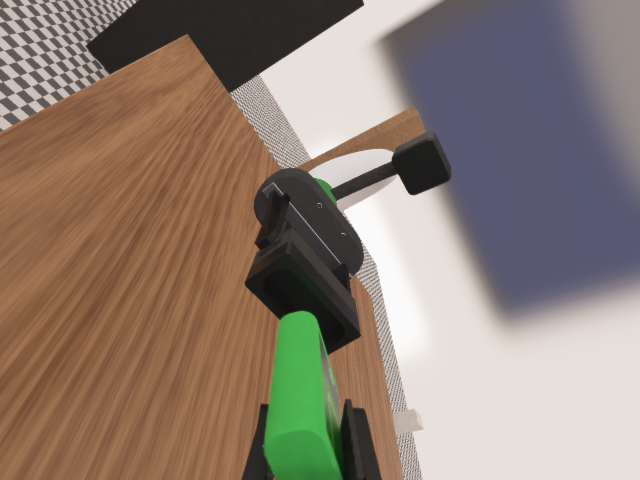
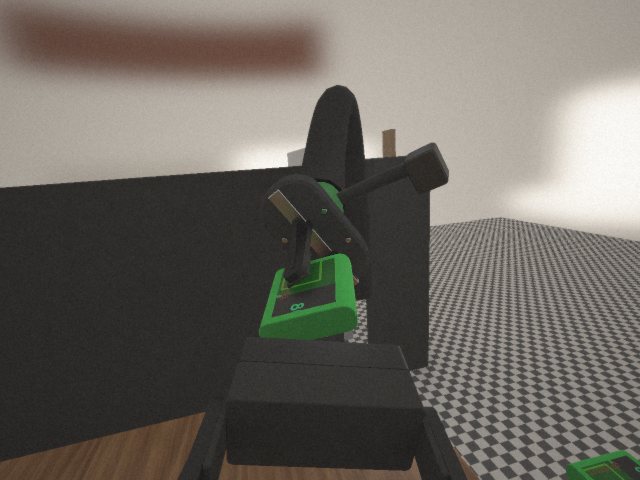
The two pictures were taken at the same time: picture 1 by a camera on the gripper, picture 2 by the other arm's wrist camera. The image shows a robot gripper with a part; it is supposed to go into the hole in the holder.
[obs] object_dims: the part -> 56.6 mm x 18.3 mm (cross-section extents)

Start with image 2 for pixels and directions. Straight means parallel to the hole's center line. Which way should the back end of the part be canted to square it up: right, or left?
It should be canted left.
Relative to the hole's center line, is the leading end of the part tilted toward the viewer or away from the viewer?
Away
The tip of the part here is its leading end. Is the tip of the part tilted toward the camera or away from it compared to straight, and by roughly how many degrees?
Away from the camera, 5°
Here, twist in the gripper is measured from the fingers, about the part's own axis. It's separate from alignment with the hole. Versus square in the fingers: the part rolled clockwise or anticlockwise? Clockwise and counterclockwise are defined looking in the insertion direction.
Anticlockwise
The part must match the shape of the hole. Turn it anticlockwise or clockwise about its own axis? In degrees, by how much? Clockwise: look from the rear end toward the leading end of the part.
23 degrees anticlockwise
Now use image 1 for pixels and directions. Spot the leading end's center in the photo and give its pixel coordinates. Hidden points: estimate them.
[309, 360]
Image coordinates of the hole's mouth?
[305, 310]
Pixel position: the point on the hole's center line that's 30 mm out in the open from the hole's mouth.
[302, 349]
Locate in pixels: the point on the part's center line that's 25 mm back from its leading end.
[310, 402]
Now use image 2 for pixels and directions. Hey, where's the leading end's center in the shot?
[307, 328]
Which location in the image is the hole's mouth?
[321, 369]
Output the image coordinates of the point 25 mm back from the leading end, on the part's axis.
[310, 301]
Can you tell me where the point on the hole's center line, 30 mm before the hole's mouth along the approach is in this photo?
[319, 330]
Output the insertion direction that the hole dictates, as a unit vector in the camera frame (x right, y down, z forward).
[0.03, 0.34, -0.94]
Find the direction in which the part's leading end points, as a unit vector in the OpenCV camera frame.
[-0.03, 0.43, -0.90]
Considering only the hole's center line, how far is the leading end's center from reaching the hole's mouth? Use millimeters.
31.7 mm
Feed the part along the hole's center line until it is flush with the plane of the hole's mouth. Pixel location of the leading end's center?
[306, 369]
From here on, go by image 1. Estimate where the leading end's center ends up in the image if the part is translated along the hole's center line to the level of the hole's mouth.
[311, 318]
